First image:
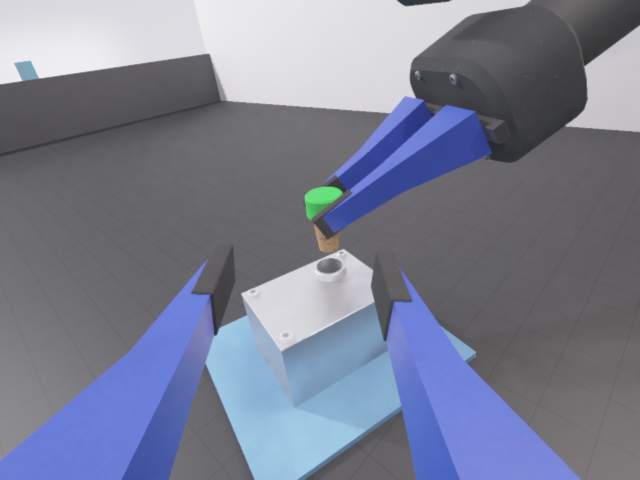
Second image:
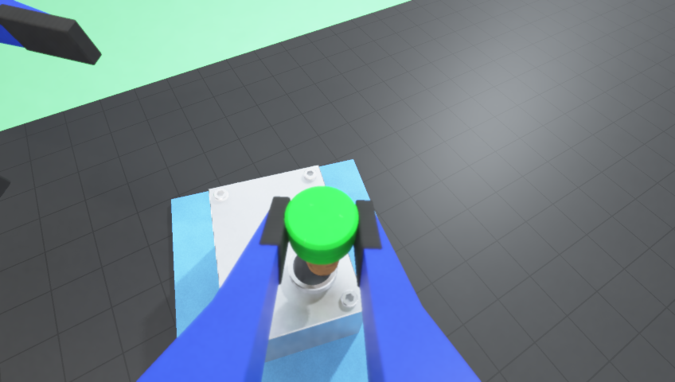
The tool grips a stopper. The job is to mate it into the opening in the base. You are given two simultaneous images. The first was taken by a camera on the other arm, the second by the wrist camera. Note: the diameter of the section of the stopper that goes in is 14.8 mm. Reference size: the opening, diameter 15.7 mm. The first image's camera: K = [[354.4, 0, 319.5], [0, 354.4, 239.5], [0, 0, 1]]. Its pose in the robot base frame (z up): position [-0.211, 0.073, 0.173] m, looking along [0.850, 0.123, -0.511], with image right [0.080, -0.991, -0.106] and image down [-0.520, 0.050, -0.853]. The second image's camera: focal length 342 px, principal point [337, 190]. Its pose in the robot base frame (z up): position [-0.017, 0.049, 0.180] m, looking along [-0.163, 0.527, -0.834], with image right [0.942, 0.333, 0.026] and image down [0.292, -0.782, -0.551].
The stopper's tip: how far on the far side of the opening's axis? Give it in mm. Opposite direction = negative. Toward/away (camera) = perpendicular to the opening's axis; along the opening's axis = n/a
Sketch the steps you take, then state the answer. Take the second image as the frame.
The second image: tip at [322, 260], opening at [312, 265]
The first image: tip at [329, 247], opening at [329, 265]
Let g be the gap along the axis, d the offset away from the second image's camera, and s the offset to the right in the second image
s ≈ 3.8 mm
In the second image it looks 1.4 mm out along the axis: 0.36 g + 0.93 d - 0.04 s = 1.4
In the first image it looks 10.7 mm out along the axis: 0.82 g - 0.17 d + 0.55 s = 10.7
Solving: g = 10.0 mm, d = -2.2 mm
So: -2.2
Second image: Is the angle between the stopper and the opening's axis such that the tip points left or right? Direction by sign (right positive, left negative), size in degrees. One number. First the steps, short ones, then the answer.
Tip at [322, 260]
30 mm back along its center line: [321, 221]
If it were straight, that would be at [321, 220]
The difference has a component of 0.2 px left
At about 3.46 px/mm, that's 0.2 / 3.46 = 0.1 mm
Its tail end leans asin(0.1 / 30) = 0° that way
So: 0
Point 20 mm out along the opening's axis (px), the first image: [326, 236]
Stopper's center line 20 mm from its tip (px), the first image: [326, 217]
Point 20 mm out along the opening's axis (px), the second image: [311, 243]
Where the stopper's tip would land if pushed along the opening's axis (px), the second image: [323, 270]
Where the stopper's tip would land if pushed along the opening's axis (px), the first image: [330, 261]
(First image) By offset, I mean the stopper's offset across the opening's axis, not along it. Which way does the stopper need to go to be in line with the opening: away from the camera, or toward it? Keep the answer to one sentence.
It needs to go toward the camera.
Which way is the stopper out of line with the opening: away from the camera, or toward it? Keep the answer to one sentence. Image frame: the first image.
It is out of line away from the camera.
